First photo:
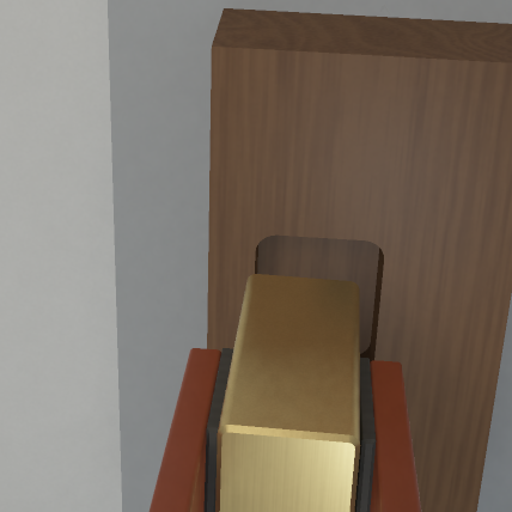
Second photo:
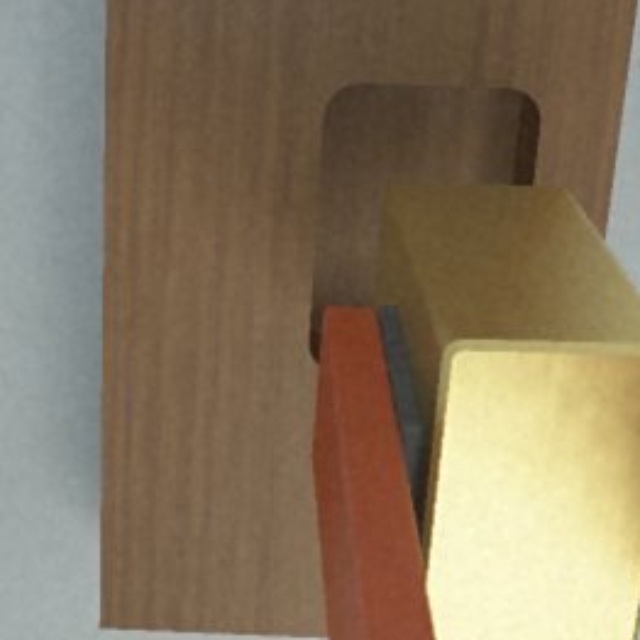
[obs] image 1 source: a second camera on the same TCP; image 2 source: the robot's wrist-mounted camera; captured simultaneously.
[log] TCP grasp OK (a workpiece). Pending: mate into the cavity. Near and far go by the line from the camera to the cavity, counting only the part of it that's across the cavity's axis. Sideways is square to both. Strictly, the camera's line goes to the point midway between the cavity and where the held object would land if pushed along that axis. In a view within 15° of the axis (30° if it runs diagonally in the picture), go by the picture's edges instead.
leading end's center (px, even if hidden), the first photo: [299, 349]
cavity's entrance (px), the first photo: [315, 316]
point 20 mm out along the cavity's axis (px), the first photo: [313, 393]
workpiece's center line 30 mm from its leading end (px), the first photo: [286, 485]
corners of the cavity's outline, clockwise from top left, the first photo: [256, 233], [385, 241], [371, 393], [250, 385]
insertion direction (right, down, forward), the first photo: [0.05, -0.39, 0.92]
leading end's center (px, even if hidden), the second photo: [463, 317]
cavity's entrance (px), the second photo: [421, 236]
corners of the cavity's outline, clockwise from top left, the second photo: [325, 82], [544, 88], [510, 380], [306, 373]
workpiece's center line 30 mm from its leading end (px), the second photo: [527, 471]
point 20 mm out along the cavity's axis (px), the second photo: [447, 304]
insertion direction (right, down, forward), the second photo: [0.04, -0.36, 0.93]
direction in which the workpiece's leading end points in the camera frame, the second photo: [0.02, -0.40, 0.92]
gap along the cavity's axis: 14.0 mm
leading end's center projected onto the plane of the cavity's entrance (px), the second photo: [443, 269]
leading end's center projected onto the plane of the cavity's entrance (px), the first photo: [301, 298]
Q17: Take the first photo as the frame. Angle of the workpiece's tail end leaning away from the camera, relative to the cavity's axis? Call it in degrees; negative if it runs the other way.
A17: -2.3
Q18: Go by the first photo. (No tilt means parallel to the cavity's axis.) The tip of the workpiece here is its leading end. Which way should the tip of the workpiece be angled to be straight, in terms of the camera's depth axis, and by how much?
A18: Toward the camera, 2.3°
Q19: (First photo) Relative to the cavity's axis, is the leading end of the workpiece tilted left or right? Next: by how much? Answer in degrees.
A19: right, 1.5°
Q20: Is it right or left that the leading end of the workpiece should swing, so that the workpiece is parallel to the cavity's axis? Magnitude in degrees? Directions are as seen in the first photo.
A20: left, 1.5°
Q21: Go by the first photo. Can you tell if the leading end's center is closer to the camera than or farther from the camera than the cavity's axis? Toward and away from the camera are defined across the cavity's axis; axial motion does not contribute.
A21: closer
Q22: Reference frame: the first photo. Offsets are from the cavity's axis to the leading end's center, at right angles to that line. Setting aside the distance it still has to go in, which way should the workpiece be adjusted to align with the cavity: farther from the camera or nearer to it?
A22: Farther
